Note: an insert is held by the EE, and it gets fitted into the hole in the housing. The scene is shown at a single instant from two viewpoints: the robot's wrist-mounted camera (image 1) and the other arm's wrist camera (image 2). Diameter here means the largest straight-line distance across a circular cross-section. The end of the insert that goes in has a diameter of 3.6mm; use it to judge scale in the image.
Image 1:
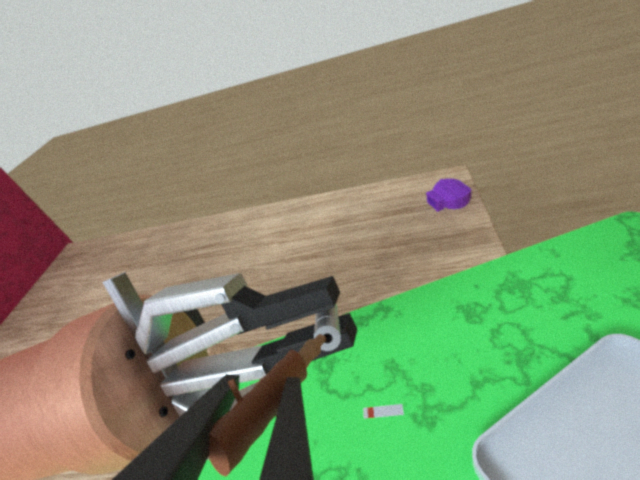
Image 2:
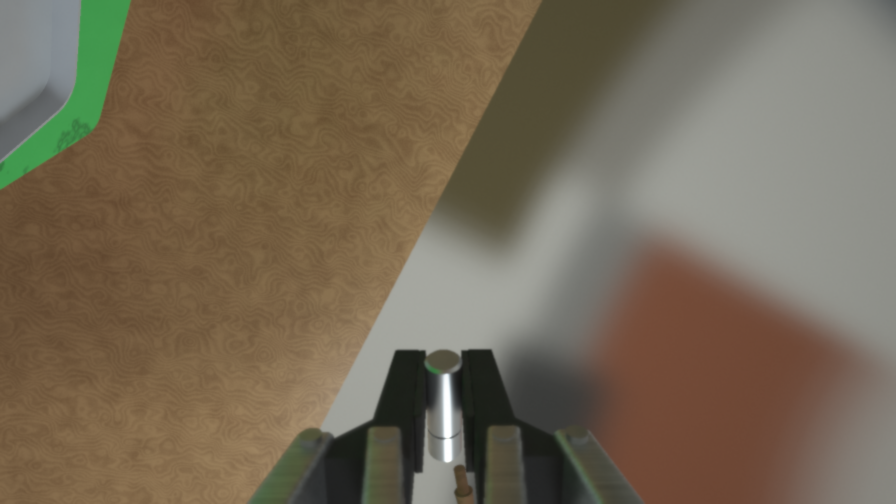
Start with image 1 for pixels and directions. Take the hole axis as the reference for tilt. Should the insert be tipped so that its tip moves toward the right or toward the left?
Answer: Its tip should move toward the left.

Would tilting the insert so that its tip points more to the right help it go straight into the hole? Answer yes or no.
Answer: no

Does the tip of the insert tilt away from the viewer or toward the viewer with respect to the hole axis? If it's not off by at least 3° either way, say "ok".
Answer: ok

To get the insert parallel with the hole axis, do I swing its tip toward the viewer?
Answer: yes

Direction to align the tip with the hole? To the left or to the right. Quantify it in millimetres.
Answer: 2.3 mm right

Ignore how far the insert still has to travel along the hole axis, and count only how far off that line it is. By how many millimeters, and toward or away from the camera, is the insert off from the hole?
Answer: 3.6 mm toward the camera.
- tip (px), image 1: (321, 338)
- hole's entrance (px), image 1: (327, 338)
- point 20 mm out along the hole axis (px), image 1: (327, 364)
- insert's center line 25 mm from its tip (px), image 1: (292, 370)
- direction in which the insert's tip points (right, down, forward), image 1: [0.35, -0.13, 0.93]
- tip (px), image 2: (459, 468)
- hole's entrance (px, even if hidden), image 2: (444, 447)
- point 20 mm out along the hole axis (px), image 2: (445, 491)
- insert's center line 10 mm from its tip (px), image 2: (464, 496)
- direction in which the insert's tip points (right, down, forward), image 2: [-0.17, -0.97, -0.19]
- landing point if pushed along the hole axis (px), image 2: (459, 449)
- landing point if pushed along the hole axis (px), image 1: (321, 329)
